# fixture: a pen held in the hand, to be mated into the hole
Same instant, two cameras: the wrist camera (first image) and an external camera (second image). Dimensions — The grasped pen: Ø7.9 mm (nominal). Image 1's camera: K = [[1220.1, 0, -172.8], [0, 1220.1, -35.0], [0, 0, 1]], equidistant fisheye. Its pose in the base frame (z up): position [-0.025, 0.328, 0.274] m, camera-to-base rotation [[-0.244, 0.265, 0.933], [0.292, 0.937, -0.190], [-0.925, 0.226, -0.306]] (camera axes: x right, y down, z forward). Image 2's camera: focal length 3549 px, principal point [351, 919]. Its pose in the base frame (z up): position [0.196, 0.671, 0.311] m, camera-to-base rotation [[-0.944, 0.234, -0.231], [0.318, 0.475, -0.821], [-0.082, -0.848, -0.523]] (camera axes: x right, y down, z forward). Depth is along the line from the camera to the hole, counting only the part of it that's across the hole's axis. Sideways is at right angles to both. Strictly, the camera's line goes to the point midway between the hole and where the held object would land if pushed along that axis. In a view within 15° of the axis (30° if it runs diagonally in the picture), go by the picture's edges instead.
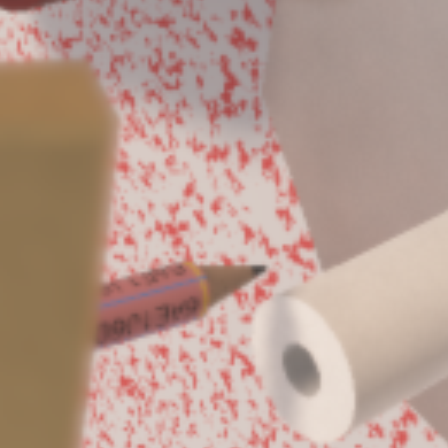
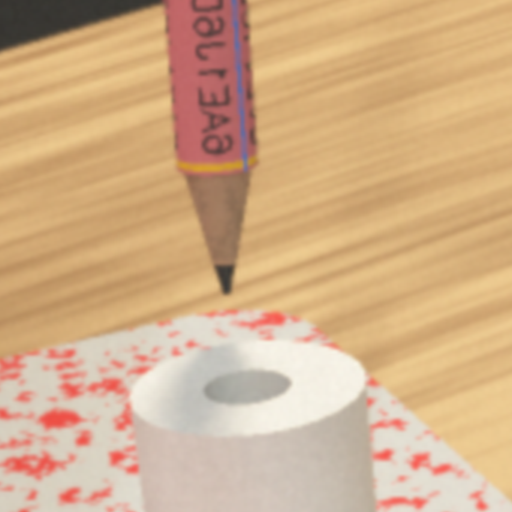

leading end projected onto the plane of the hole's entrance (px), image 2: [229, 322]
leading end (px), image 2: [226, 294]
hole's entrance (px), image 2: [247, 387]
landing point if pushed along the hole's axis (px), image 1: [282, 260]
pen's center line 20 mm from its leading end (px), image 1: [144, 304]
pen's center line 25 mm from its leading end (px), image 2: [208, 35]
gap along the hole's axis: 0.0030 m
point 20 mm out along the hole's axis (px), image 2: [226, 183]
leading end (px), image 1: [265, 267]
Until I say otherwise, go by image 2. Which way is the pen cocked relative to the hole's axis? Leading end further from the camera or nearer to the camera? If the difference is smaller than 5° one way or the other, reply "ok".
nearer
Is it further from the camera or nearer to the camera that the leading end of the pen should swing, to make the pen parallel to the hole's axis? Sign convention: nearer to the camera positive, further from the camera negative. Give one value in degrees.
-7
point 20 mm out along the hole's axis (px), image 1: [184, 426]
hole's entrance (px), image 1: [301, 370]
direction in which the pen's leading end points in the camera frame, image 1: [0.93, -0.10, 0.34]
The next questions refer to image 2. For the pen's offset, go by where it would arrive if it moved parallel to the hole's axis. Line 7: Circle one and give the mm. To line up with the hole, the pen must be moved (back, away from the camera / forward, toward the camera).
Forward, toward the camera, 16.4 mm
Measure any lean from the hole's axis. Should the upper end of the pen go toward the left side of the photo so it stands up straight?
Yes
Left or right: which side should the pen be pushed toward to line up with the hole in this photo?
right
